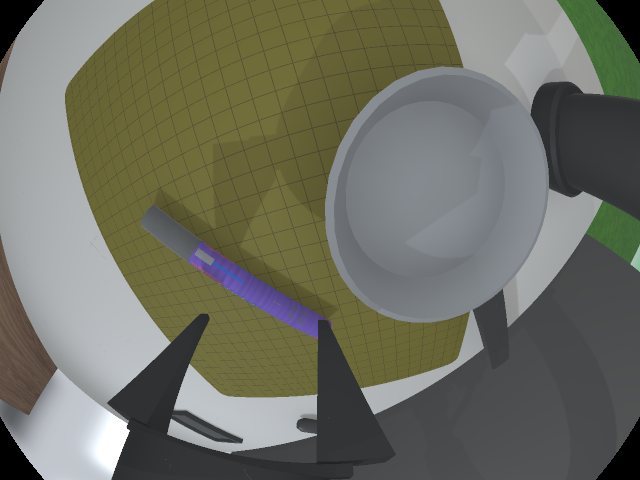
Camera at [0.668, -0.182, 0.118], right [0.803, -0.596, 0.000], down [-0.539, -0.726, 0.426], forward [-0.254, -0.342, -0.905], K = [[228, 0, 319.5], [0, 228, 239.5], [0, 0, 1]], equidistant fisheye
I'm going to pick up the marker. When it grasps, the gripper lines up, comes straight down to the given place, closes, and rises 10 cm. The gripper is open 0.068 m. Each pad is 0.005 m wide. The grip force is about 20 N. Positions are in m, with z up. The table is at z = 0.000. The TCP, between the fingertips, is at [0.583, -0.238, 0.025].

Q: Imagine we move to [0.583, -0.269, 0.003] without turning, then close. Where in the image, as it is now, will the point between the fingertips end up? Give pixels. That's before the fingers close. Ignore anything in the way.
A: [297, 323]

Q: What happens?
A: A finger catches its edge, and pushes it aside.

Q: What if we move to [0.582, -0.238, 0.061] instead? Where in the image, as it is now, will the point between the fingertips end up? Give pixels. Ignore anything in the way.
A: [245, 372]

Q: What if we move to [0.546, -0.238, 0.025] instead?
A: [224, 339]

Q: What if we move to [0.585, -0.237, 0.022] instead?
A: [264, 315]

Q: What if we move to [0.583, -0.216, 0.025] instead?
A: [232, 296]
